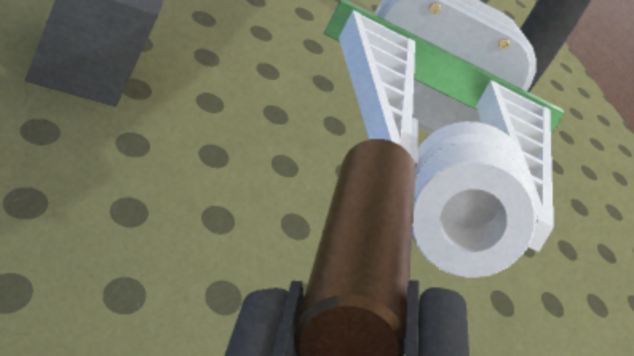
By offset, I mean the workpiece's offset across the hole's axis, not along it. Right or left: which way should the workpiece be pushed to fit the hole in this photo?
It should be pushed to the right.
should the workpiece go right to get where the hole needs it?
yes
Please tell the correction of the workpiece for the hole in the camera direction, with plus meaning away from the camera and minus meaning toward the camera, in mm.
+19 mm
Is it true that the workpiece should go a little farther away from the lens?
Yes
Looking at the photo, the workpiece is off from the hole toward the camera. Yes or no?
Yes
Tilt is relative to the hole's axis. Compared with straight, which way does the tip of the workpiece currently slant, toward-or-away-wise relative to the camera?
Toward the camera
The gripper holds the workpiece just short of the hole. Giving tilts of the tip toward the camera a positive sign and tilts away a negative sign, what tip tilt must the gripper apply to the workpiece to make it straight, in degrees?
-6°
